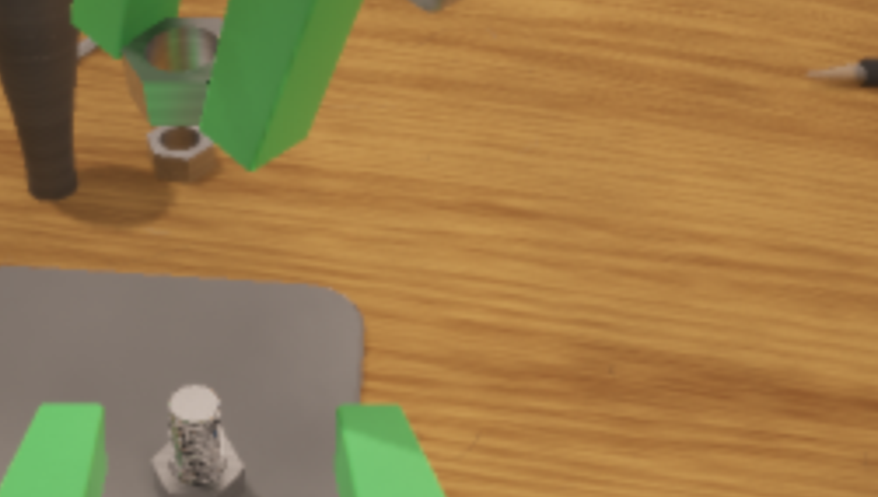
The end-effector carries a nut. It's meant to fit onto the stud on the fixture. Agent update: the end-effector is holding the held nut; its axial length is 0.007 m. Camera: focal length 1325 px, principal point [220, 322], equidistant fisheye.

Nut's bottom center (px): [189, 94]
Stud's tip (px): [194, 403]
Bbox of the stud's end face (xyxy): [168, 384, 219, 422]
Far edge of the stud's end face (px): [193, 384]
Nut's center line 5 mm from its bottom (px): [184, 60]
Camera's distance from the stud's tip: 19.9 cm
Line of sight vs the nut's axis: 52.5°
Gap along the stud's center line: 57 mm
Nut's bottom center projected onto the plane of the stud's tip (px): [204, 417]
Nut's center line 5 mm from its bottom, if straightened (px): [187, 59]
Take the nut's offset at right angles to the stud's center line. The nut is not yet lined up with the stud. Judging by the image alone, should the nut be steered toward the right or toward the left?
Toward the left
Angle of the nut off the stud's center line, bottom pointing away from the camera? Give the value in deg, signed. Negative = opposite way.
+3.6
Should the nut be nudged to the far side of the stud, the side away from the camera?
Yes
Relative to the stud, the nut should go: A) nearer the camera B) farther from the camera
B
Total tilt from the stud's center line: 5.9°
